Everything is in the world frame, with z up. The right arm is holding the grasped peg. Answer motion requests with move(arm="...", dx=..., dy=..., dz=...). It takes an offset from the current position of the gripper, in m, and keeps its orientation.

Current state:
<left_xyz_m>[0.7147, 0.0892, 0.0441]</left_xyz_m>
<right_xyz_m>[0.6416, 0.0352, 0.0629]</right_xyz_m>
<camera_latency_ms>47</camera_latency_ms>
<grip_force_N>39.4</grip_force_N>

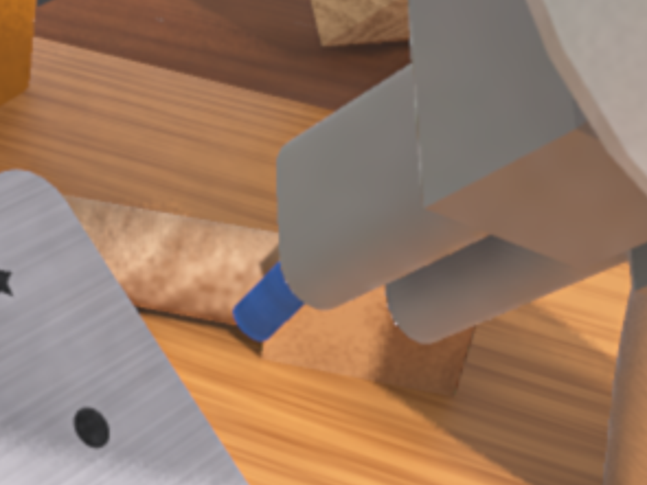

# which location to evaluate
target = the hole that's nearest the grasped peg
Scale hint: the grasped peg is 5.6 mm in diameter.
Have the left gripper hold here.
move(arm="left", dx=0.0000, dy=0.0000, dz=0.0000)
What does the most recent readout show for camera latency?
47 ms
